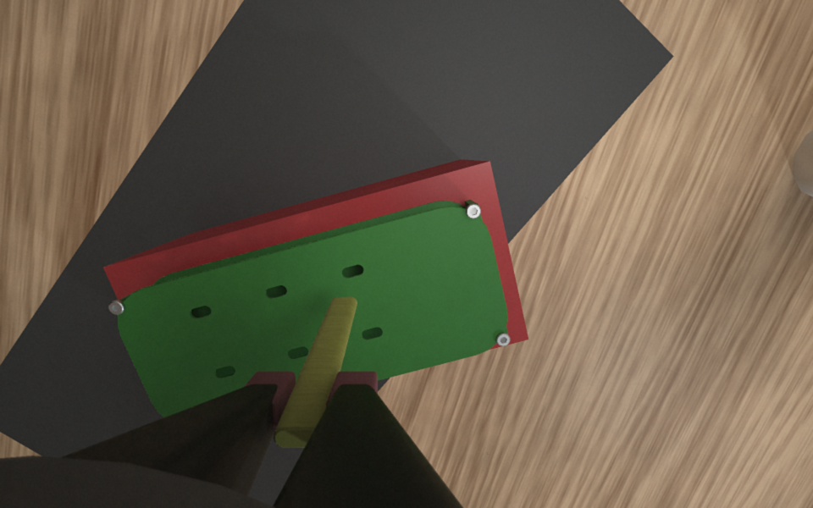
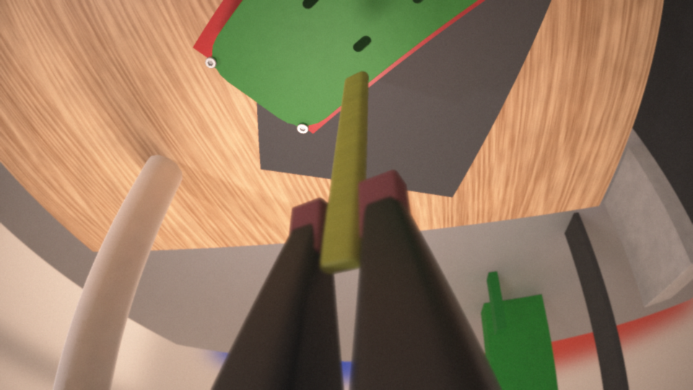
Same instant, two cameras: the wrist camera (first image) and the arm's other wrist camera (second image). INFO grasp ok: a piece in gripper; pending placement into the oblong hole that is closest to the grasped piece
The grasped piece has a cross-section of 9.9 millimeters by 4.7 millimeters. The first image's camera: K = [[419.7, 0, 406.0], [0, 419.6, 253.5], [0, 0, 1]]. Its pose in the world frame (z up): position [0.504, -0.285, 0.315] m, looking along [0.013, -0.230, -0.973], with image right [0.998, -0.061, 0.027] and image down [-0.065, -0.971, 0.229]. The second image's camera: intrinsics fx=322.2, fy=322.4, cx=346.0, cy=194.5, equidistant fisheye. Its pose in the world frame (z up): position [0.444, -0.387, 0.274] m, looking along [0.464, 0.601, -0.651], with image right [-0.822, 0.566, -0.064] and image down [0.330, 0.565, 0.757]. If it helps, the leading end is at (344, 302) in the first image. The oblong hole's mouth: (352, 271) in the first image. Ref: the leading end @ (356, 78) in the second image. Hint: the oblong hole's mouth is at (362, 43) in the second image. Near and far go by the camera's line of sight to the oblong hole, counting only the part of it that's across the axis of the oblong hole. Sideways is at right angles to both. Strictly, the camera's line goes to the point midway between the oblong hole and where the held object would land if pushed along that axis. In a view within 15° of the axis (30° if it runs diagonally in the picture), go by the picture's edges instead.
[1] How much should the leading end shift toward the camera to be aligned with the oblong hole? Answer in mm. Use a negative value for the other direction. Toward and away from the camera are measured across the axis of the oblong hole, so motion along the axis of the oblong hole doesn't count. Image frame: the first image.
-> 1.3
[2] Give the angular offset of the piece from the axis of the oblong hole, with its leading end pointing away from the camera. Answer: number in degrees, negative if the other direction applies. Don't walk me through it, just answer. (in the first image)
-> 0.0
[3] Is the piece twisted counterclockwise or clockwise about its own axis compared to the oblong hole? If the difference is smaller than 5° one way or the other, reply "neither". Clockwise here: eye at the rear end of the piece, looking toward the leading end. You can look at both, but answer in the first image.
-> clockwise
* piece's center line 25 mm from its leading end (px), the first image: (335, 328)
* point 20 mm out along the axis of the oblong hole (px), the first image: (348, 284)
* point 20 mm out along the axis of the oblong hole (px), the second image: (361, 61)
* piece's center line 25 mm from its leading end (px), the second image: (353, 115)
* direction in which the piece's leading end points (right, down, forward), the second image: [0.06, -0.76, 0.65]
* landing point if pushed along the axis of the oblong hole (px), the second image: (359, 41)
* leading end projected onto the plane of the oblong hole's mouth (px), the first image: (353, 274)
